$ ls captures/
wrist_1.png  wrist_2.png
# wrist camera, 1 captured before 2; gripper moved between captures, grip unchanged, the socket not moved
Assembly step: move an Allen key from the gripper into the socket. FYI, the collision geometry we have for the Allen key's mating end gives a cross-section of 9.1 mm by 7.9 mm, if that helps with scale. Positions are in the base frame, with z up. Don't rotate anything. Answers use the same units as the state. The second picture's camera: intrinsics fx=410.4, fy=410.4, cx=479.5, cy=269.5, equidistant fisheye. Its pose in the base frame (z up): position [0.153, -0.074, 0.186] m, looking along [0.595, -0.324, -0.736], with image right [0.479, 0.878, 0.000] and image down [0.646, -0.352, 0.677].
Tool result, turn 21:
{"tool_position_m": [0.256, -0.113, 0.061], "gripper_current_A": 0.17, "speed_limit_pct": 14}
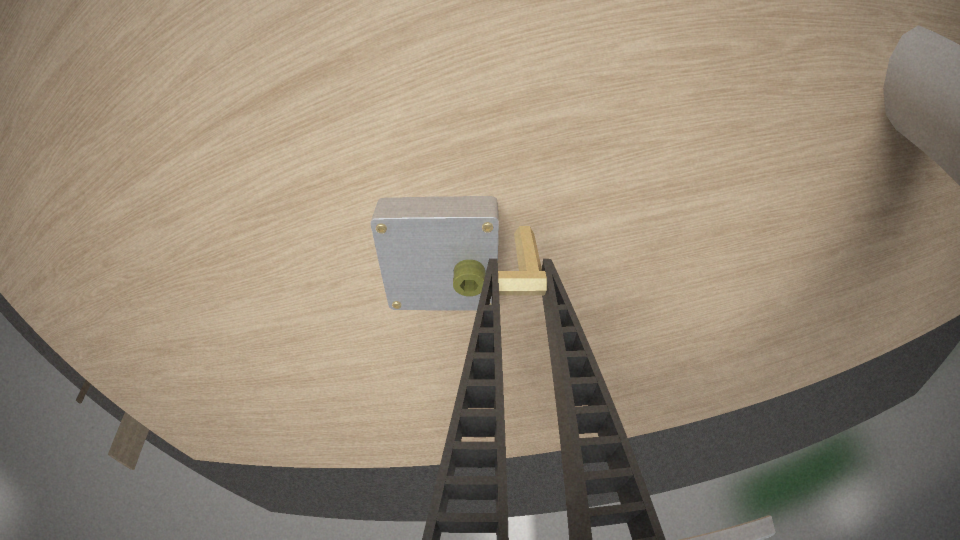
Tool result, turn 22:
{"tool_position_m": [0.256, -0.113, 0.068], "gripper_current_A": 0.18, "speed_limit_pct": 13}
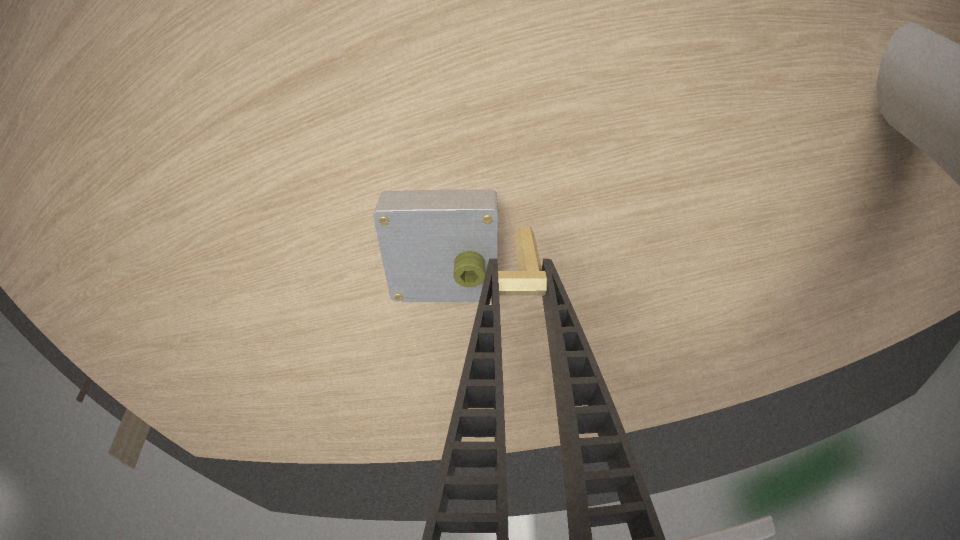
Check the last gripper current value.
0.18 A
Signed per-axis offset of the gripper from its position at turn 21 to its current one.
[0.000, 0.000, 0.007]
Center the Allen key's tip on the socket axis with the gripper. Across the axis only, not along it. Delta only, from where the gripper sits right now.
[0.021, -0.040, 0.000]
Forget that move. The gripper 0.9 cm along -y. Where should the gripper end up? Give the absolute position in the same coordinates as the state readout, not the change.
[0.256, -0.122, 0.068]
